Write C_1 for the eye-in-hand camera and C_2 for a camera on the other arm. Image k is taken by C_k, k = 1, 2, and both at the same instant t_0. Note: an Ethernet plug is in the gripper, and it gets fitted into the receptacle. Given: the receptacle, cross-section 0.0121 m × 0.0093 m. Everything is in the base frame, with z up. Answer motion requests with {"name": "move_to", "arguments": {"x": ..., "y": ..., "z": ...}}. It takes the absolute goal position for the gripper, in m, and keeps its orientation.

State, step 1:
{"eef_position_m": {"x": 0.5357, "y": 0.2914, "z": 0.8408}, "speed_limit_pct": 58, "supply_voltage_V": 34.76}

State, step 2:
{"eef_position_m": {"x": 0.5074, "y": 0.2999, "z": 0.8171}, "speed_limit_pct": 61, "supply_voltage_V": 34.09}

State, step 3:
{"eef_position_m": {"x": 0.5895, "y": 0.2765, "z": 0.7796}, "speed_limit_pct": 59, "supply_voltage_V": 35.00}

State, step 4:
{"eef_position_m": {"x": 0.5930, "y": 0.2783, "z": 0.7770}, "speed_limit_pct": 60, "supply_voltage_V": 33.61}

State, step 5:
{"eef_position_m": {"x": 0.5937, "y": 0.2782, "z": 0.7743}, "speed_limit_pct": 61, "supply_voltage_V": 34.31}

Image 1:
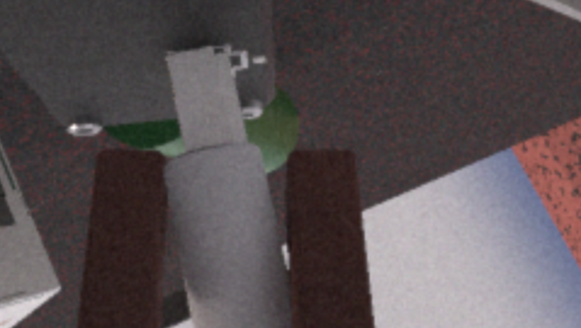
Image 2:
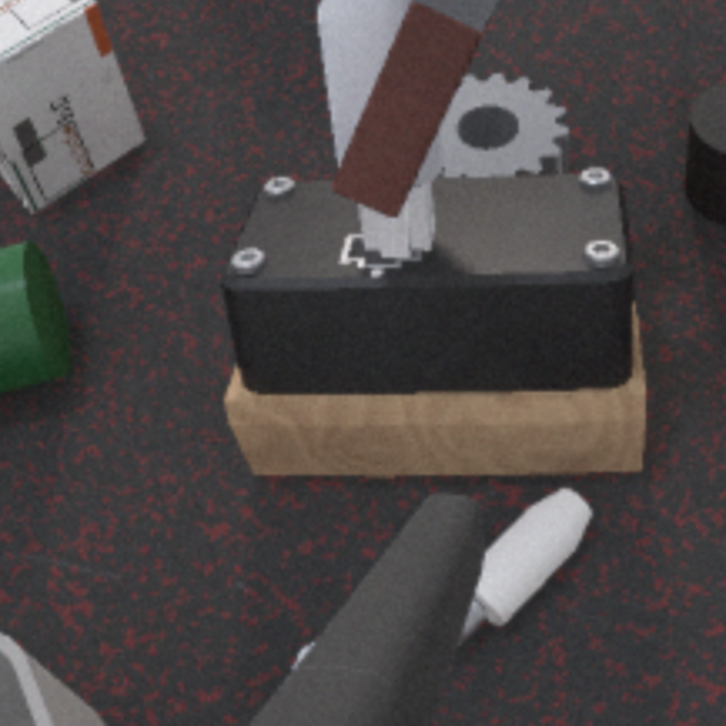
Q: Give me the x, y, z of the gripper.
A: {"x": 0.5937, "y": 0.2782, "z": 0.7743}
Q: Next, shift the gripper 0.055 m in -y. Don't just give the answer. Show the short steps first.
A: Now at {"x": 0.5937, "y": 0.2782, "z": 0.7743}
Move by {"x": 0.0000, "y": -0.0550, "z": 0.0000}
x: 0.5937 + 0.0000 = 0.5937
y: 0.2782 - 0.0550 = 0.2232
z: 0.7743 + 0.0000 = 0.7743
Final answer: {"name": "move_to", "arguments": {"x": 0.5937, "y": 0.2232, "z": 0.7743}}
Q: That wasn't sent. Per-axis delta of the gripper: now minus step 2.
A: {"x": 0.0863, "y": -0.0217, "z": -0.0428}
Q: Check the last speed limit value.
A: 61%
